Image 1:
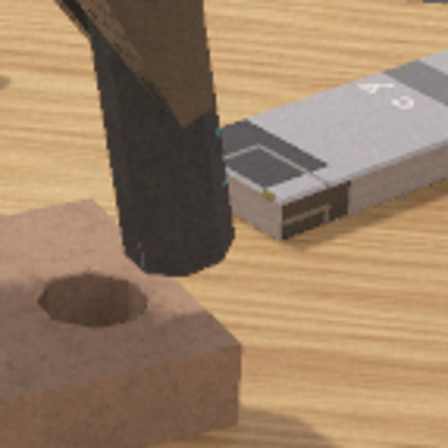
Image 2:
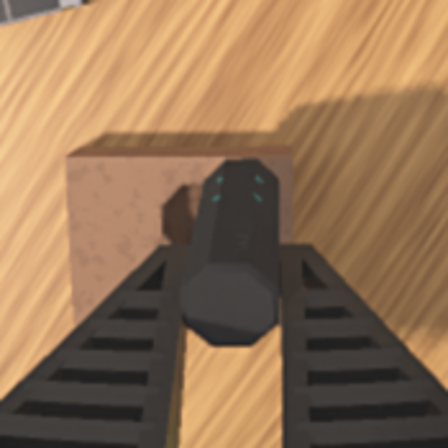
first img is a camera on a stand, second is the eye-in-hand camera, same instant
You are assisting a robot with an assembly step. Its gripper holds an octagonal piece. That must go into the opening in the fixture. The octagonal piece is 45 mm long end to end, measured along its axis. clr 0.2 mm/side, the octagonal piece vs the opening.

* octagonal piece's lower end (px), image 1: [180, 250]
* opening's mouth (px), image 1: [93, 298]
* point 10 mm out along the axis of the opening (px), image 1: [95, 236]
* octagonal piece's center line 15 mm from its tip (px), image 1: [166, 158]
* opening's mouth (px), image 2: [198, 220]
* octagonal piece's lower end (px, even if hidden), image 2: [242, 191]
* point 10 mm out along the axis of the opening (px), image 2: [193, 232]
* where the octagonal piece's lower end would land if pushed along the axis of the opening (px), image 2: [244, 180]
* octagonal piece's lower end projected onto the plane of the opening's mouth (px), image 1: [177, 318]
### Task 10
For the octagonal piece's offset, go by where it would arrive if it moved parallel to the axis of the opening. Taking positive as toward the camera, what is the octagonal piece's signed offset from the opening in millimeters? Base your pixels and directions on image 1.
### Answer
+4.7 mm
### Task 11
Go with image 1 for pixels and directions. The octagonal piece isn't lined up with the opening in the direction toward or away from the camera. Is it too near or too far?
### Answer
Too near
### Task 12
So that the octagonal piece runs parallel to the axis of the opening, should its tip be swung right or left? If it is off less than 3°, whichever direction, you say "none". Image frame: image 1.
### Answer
left
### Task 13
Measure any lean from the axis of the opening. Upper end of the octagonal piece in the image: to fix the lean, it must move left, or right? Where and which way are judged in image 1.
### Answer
right
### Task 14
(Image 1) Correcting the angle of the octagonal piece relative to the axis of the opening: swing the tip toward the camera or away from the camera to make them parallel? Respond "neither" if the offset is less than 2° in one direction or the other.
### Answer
toward
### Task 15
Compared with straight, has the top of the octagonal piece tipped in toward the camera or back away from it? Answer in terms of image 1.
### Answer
It has tipped 5 degrees in toward the camera.
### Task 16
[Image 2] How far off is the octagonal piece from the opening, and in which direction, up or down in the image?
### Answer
8.5 mm up
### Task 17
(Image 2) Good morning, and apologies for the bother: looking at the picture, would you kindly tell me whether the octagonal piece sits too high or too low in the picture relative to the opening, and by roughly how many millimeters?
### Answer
Too high, by 8.5 mm
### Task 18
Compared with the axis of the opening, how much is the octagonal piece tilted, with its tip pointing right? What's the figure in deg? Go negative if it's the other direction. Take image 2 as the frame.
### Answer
0
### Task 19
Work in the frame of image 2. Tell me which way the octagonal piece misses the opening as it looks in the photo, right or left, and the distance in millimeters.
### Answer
Right, 9.5 millimeters
